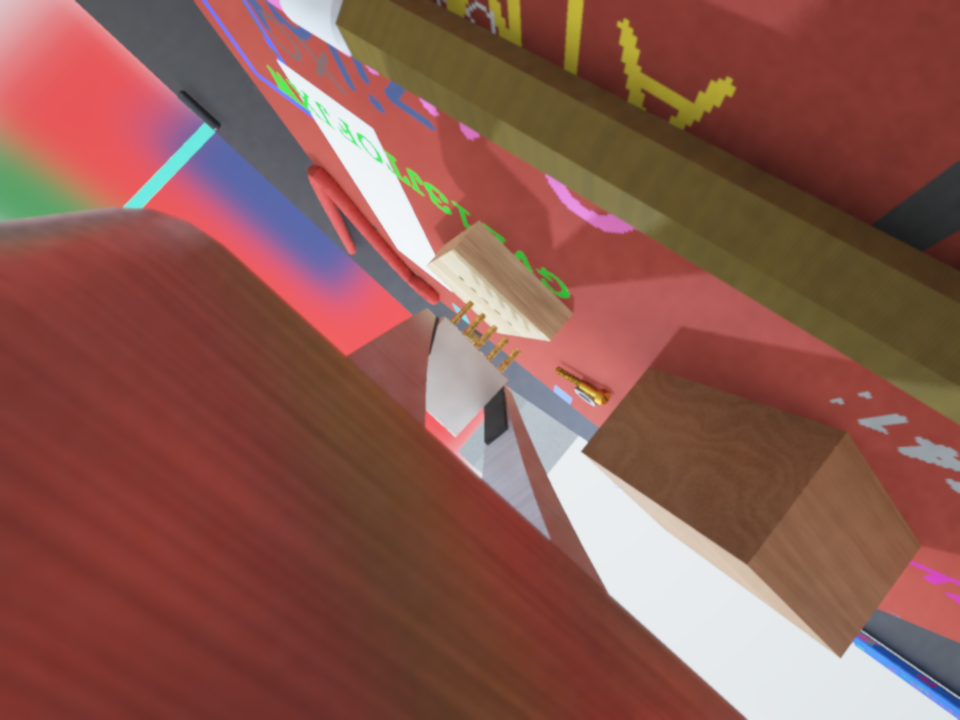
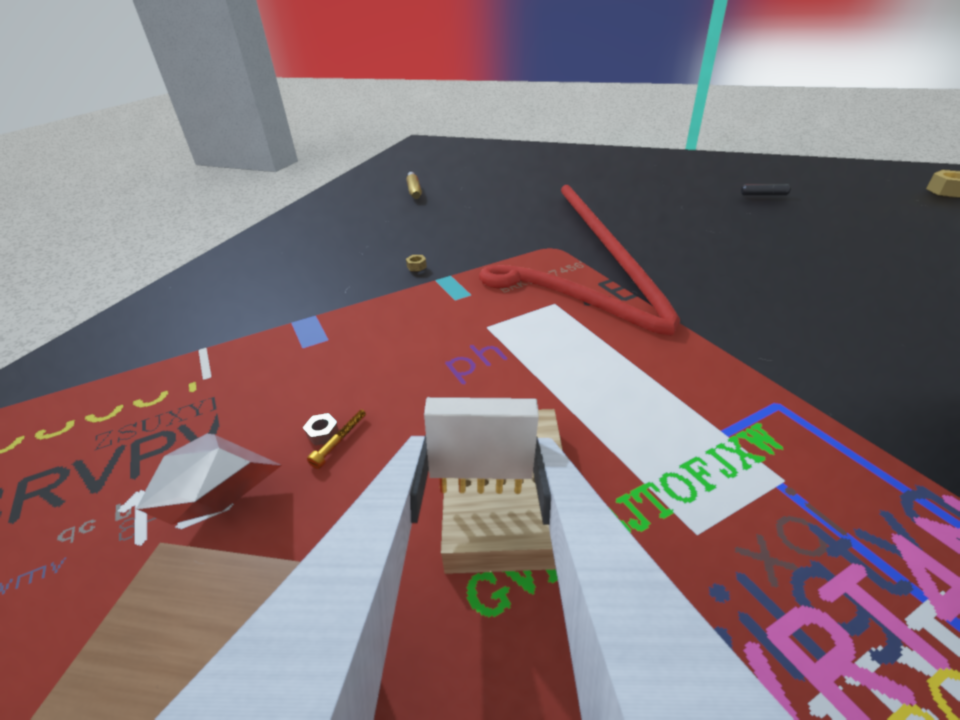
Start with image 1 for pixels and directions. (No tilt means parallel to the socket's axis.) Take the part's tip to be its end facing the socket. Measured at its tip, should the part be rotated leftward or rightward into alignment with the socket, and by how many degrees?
Leftward, 3°
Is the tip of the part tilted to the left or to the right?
The tip is tilted to the right.
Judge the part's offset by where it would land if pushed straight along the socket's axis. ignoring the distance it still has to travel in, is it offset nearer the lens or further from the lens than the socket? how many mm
nearer the lens, 5 mm
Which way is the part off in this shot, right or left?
It's off to the right.
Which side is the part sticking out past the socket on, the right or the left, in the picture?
right
